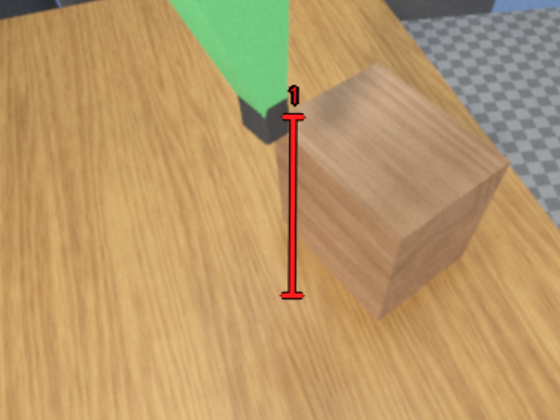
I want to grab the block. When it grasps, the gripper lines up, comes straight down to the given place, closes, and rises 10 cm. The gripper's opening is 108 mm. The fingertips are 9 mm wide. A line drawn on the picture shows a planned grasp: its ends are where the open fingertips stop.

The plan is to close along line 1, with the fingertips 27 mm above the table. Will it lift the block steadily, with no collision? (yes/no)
no
